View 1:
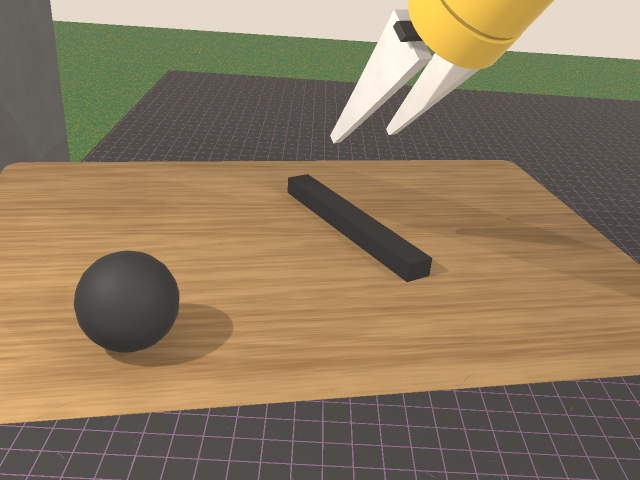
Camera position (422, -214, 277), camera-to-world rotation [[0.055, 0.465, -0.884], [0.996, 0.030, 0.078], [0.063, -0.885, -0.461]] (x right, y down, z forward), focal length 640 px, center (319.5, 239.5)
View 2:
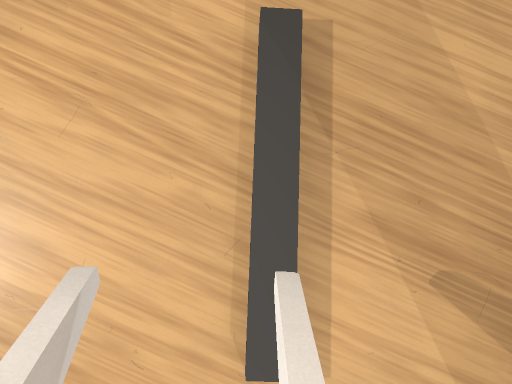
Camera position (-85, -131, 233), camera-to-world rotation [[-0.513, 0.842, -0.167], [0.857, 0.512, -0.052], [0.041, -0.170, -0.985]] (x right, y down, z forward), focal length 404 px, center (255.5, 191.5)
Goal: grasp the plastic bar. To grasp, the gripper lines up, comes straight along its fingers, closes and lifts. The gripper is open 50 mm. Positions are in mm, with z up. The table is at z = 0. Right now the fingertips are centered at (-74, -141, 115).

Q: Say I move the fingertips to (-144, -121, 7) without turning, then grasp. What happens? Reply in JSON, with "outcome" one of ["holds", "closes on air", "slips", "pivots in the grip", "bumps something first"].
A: {"outcome": "bumps something first"}

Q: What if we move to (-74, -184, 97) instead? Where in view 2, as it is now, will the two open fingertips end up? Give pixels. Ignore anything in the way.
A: (8, 204) and (160, 209)

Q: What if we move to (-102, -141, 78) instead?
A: (173, 206) and (303, 210)
